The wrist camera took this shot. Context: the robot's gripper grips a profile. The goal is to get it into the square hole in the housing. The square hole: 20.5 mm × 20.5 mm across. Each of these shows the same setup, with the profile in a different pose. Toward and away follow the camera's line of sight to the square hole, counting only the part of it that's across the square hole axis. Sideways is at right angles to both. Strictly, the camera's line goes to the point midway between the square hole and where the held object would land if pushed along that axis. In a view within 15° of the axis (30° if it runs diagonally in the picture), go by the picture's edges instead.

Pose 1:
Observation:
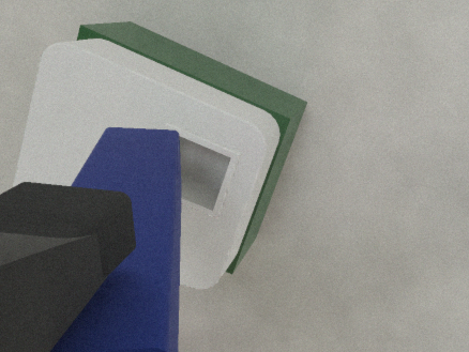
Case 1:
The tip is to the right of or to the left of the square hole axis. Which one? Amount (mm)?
6 mm left
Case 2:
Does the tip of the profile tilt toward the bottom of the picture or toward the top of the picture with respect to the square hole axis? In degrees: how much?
0°
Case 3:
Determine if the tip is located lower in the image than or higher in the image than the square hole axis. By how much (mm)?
9 mm higher
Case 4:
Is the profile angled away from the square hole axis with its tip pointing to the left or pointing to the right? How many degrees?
18° left
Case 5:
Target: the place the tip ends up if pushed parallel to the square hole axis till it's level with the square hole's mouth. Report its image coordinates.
(171, 146)

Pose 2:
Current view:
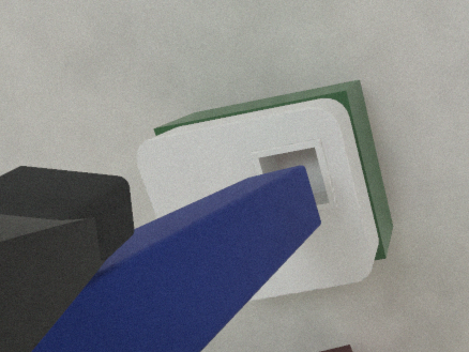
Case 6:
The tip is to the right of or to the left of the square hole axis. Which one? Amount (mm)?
2 mm right
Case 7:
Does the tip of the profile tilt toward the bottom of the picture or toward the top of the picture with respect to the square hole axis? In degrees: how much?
6° down
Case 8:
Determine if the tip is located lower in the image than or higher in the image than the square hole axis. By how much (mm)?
0 mm
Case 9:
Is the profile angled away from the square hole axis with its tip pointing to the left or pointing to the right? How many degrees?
1° right
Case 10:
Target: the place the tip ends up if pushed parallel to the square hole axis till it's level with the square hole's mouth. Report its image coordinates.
(300, 181)

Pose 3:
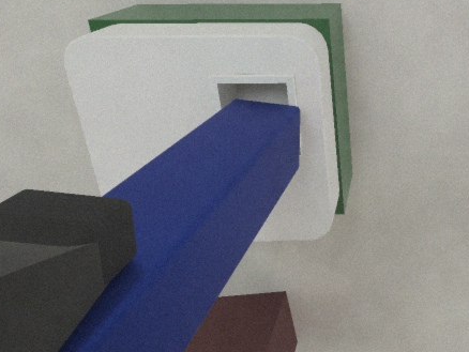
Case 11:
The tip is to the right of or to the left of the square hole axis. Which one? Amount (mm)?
3 mm right
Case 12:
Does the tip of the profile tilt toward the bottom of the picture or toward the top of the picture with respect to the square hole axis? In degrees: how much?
3° down
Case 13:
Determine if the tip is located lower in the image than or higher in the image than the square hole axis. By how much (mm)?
4 mm lower
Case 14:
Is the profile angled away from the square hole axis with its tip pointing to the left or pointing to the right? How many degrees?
2° right
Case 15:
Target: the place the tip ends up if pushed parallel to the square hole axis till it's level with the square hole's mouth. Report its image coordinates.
(269, 131)

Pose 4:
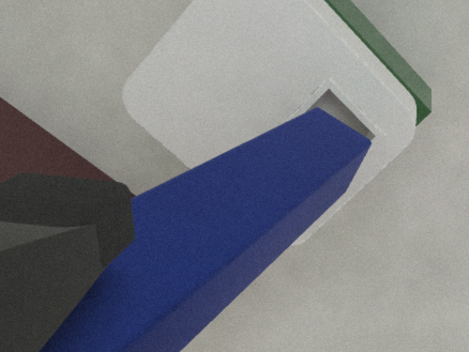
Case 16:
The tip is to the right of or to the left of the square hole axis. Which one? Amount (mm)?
2 mm right
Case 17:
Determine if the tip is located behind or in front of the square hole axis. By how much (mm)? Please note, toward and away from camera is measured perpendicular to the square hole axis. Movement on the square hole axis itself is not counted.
1 mm behind
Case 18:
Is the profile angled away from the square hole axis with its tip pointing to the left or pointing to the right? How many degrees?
10° right
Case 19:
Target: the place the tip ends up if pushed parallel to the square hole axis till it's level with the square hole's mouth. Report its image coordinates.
(335, 140)

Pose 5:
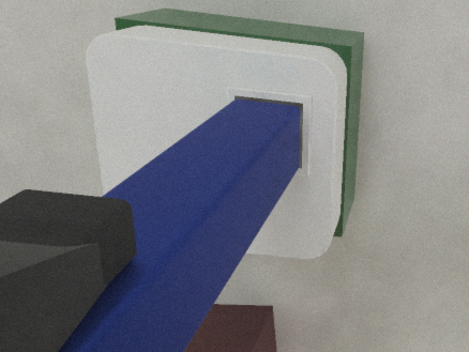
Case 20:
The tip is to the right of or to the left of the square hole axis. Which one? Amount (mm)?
0 mm
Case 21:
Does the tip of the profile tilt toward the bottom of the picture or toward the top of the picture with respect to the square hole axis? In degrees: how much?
0°
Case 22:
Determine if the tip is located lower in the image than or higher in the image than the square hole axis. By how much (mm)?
0 mm
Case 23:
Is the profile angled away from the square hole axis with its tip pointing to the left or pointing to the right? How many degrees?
0°
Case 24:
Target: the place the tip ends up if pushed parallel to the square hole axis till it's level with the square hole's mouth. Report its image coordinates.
(269, 132)

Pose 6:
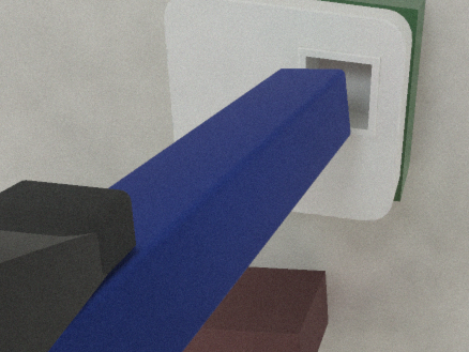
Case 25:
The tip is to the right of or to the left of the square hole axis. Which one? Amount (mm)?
4 mm left
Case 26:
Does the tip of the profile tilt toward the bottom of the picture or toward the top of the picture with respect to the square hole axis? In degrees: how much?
3° up
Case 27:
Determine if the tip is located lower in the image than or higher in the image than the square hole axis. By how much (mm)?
0 mm
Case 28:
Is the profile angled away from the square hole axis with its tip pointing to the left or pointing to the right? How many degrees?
6° right
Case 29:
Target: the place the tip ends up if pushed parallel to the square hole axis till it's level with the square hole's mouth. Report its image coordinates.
(324, 92)

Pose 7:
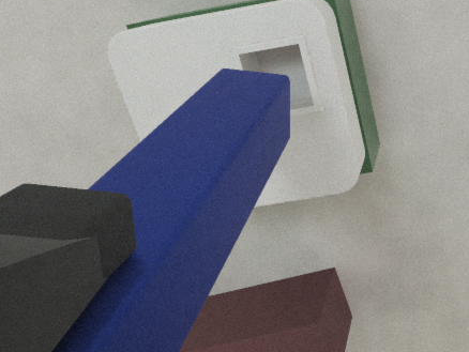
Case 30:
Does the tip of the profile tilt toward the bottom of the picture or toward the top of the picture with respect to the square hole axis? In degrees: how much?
4° up
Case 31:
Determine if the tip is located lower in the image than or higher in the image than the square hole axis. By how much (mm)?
2 mm lower
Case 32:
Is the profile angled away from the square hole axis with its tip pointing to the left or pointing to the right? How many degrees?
1° left
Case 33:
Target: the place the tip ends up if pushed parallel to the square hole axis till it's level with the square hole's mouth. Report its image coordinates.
(277, 87)

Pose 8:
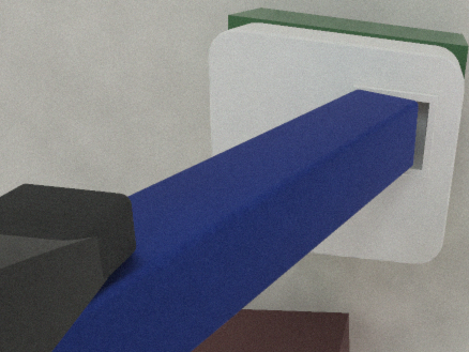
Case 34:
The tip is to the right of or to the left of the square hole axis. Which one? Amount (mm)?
2 mm left
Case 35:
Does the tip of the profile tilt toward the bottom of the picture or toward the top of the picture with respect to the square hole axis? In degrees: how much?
2° up
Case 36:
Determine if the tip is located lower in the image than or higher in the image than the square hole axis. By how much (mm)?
2 mm higher
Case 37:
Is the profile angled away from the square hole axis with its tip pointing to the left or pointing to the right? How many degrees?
20° right
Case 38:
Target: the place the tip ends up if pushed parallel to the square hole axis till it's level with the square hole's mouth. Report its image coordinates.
(384, 125)
